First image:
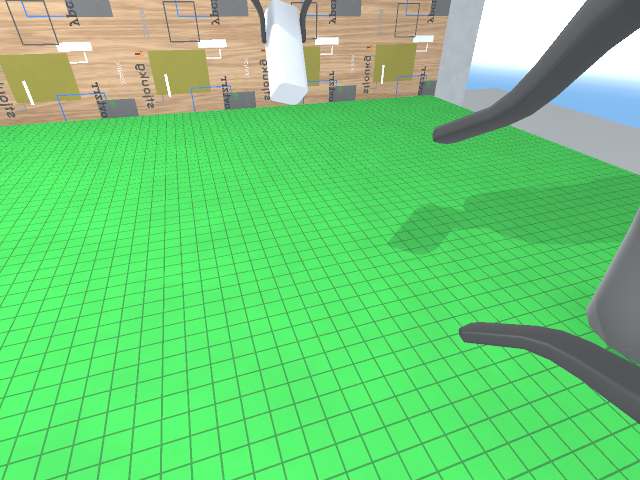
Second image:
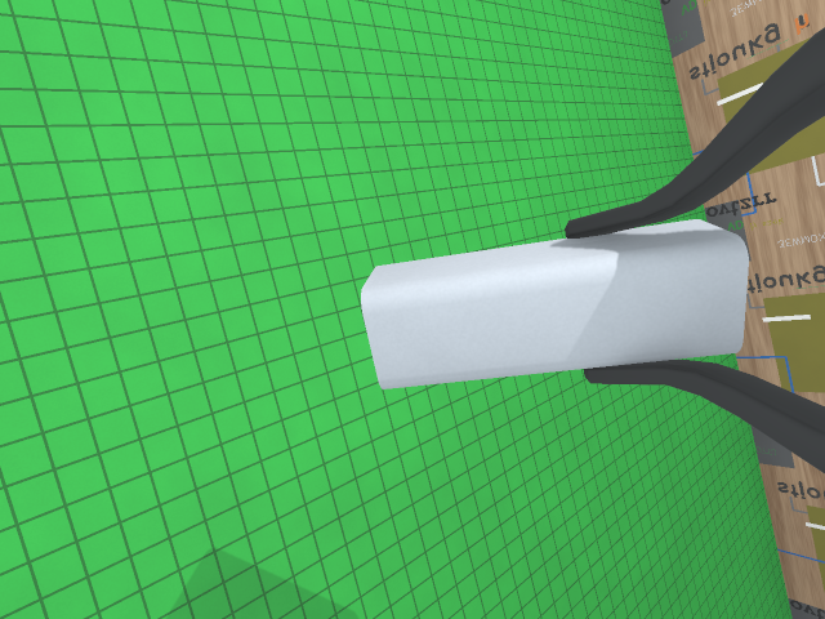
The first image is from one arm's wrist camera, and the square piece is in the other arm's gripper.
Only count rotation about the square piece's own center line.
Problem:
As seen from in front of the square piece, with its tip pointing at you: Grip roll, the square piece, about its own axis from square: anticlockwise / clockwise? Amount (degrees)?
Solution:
clockwise, 22 deg
